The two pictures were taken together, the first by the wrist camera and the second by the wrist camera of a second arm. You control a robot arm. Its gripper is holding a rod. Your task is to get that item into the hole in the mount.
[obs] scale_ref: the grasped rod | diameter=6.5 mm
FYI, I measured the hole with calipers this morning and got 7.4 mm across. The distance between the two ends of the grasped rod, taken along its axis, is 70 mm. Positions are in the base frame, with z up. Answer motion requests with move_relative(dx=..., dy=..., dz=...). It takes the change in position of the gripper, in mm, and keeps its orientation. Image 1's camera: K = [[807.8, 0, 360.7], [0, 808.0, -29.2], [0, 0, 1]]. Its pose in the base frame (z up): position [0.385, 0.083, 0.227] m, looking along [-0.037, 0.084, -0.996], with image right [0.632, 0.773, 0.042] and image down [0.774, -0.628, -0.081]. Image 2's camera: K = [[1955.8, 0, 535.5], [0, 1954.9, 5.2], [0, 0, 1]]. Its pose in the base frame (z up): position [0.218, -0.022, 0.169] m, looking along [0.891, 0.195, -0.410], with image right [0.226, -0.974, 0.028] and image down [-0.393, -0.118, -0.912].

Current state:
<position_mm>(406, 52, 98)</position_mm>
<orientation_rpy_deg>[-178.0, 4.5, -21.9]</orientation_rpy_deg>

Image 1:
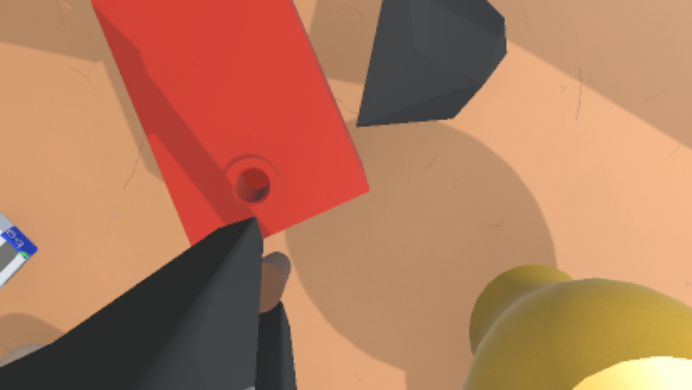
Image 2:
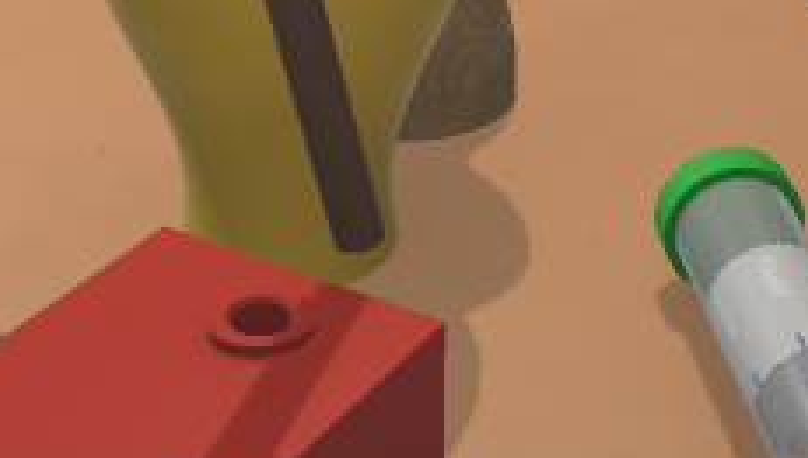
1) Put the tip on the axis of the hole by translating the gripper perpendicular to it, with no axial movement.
move_relative(dx=-17, dy=6, dz=0)
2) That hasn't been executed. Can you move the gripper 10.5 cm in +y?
move_relative(dx=0, dy=105, dz=0)
